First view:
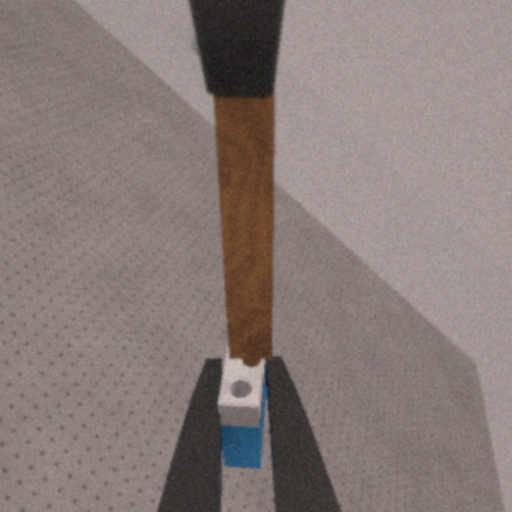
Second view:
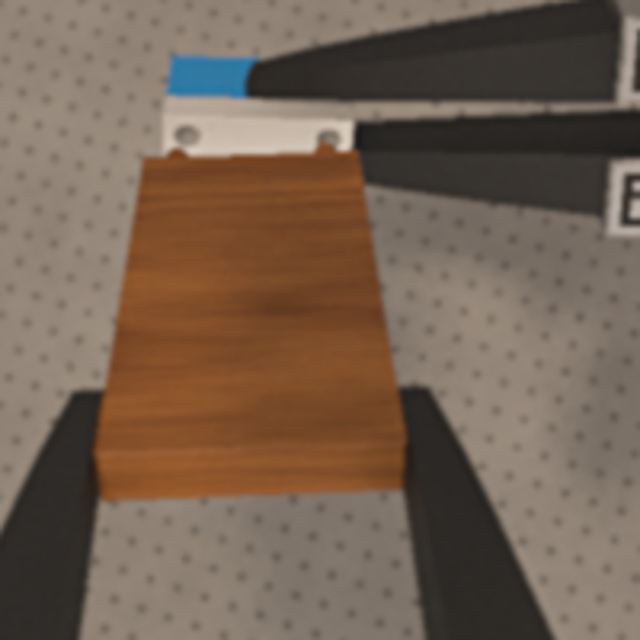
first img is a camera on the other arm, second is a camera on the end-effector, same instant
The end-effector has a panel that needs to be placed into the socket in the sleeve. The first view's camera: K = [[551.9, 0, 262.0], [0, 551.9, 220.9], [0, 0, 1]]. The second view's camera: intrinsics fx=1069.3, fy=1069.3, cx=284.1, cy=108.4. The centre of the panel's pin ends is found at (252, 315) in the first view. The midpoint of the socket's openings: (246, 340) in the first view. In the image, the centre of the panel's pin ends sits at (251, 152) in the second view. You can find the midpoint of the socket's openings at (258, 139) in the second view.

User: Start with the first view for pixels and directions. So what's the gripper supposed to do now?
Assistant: Twist the panel 4 degrees clockwise, as seen from its tail end. Move the panel 1.7 mm to the left and 1.1 mm toward the viewer. Then guide it straight in.
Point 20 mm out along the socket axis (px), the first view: (243, 276)
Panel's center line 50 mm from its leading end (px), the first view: (248, 110)
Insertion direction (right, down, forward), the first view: [0.01, 0.80, 0.60]
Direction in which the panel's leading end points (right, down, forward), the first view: [0.00, 0.80, 0.60]
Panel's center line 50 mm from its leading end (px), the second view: (251, 346)
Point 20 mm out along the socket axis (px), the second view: (259, 202)
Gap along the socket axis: 7.1 mm
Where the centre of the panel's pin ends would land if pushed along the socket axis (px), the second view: (251, 132)
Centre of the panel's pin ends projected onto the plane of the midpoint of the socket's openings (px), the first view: (253, 336)
